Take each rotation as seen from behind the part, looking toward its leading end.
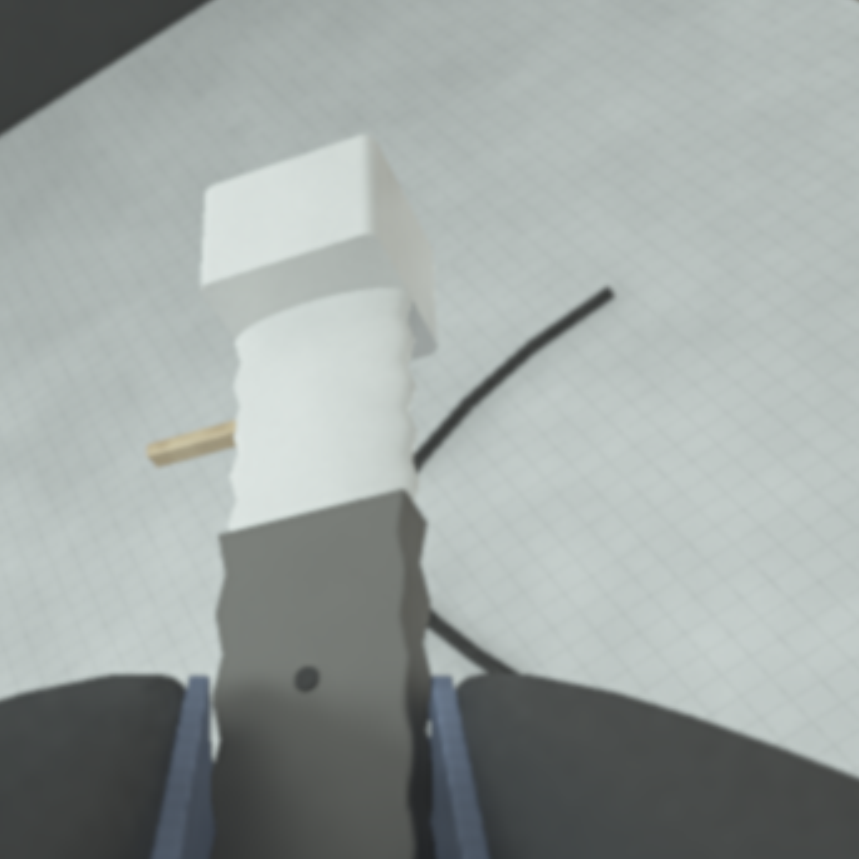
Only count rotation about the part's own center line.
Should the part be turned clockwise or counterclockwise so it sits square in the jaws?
clockwise
